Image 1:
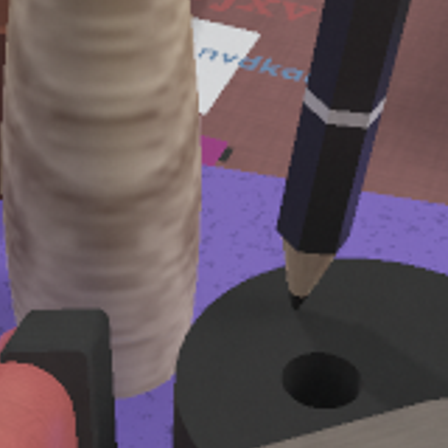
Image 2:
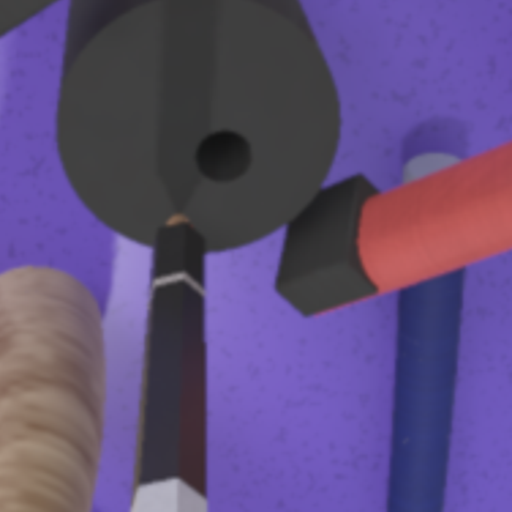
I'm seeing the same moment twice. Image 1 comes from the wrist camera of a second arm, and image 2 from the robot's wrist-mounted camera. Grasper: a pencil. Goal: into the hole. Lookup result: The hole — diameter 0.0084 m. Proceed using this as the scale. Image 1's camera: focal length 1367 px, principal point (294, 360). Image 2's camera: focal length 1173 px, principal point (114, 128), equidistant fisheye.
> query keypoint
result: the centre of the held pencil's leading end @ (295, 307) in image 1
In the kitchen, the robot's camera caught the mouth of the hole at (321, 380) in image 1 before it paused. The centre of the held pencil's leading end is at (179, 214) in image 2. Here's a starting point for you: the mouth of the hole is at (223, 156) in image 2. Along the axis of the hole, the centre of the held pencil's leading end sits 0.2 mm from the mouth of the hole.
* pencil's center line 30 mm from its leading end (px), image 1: (352, 66)
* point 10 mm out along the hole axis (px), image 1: (331, 305)
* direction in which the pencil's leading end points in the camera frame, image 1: [-0.18, 0.72, 0.67]
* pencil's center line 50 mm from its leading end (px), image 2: (172, 405)
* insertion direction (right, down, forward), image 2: [0.00, -0.42, 0.91]
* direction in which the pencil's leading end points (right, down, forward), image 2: [0.07, -0.36, 0.93]
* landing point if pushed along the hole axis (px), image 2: (179, 213)
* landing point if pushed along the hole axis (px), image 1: (295, 308)

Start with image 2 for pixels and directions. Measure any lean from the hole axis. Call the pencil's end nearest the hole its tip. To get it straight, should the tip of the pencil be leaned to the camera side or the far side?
Lean it 5° to the camera side.

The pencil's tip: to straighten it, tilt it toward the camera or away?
Toward, by 5°.

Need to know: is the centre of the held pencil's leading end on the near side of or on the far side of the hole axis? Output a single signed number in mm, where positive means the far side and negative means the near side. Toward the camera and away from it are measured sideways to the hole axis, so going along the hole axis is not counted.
8.4

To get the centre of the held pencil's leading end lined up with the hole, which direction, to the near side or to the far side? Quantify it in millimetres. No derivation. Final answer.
near side, 8.4 mm

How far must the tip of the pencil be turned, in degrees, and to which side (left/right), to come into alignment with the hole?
3 degrees, left

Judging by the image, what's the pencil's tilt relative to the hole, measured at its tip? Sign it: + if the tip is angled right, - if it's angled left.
3°
